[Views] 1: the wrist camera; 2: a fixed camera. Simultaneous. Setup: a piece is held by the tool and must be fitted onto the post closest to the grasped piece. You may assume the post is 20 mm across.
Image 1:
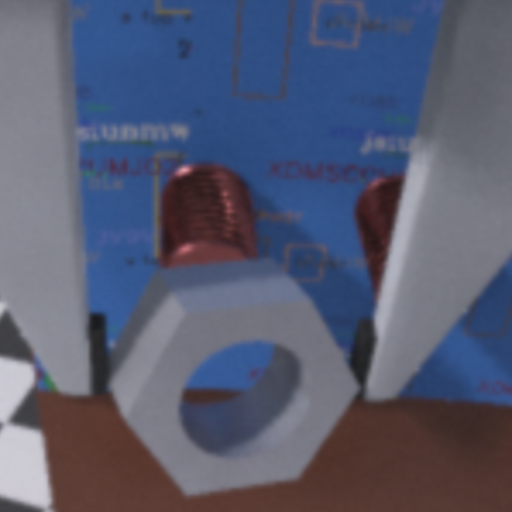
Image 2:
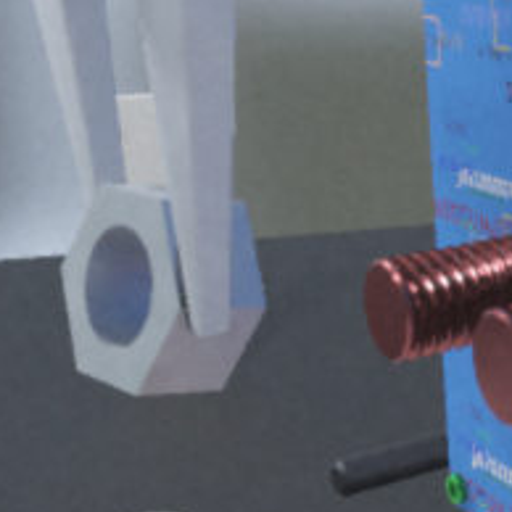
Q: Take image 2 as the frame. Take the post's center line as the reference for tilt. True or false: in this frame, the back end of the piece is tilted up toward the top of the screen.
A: True
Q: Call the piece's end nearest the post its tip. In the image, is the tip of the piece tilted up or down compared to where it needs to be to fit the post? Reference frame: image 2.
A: down
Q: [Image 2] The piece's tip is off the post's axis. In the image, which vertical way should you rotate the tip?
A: Up
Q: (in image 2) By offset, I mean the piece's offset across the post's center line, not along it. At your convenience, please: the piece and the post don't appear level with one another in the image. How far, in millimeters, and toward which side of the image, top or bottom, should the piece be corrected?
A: Toward the bottom, 10.5 mm
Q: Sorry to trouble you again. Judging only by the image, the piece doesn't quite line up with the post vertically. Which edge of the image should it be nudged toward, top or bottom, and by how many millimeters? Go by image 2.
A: Bottom, 10.5 mm
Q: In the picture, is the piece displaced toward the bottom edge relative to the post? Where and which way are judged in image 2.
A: No
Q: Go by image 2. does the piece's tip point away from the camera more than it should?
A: yes
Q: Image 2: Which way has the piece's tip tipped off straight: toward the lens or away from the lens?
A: Away from the lens, by 17.6°.
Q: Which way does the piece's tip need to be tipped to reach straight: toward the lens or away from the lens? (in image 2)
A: Toward the lens, by 17.6°.
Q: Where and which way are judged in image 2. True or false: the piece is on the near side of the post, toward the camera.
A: True
